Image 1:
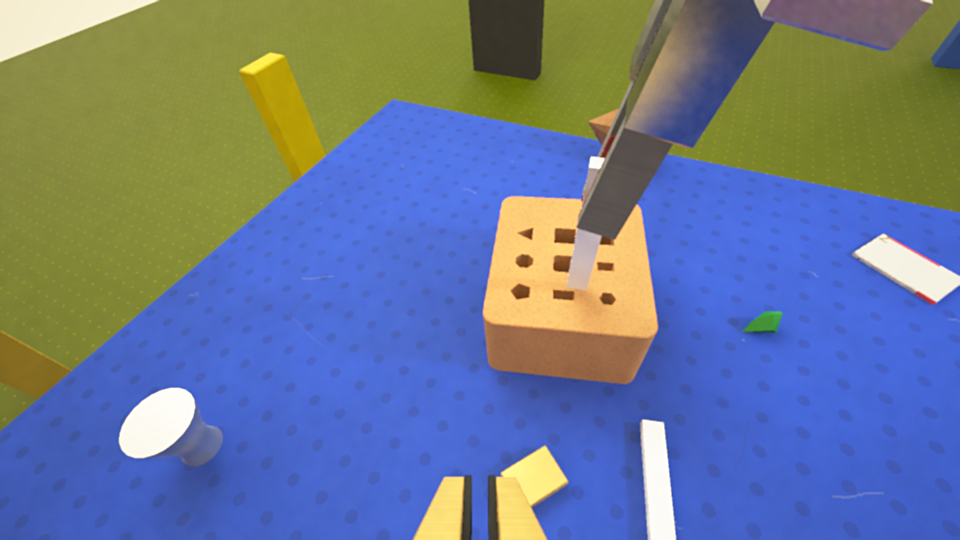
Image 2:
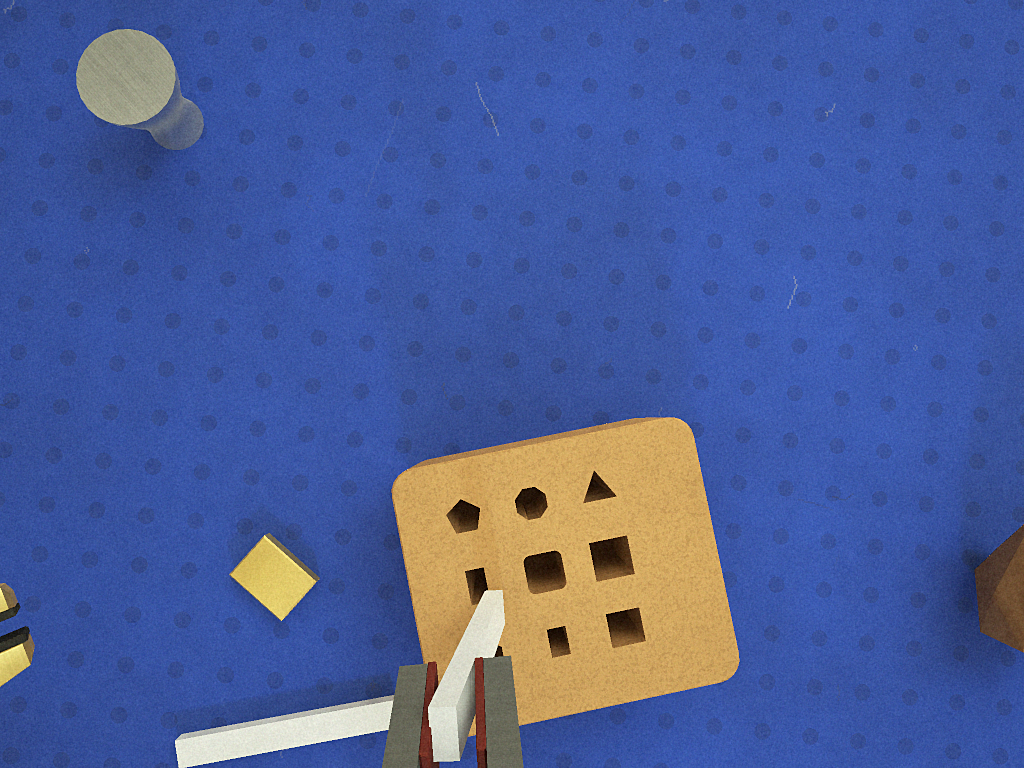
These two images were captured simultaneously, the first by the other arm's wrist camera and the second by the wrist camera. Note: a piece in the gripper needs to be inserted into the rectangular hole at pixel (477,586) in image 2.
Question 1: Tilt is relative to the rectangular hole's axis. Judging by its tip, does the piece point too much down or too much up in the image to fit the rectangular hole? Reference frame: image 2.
up

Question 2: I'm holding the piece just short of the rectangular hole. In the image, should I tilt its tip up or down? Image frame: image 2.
Down

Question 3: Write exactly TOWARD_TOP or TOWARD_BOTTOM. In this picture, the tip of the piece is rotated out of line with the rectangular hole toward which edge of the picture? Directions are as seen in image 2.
TOWARD_TOP

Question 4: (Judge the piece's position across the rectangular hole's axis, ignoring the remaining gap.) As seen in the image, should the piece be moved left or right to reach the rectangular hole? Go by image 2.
Left

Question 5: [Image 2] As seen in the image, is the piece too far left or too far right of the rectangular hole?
Too far right

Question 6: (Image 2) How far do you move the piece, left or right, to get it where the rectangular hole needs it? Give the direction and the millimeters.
5.5 mm left

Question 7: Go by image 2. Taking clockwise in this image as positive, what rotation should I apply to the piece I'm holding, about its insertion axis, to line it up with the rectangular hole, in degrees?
-7°

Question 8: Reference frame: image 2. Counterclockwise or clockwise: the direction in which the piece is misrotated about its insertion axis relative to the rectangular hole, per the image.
clockwise

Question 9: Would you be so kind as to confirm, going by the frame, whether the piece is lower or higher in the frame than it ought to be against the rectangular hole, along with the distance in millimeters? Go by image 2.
Lower, 5.4 mm

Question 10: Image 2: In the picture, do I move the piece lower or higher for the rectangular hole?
Move it higher in the picture.

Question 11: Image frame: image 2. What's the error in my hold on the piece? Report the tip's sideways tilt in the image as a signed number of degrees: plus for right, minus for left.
7°

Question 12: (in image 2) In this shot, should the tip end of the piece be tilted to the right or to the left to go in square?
It should be tilted to the left.

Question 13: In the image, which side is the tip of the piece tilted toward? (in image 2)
Right
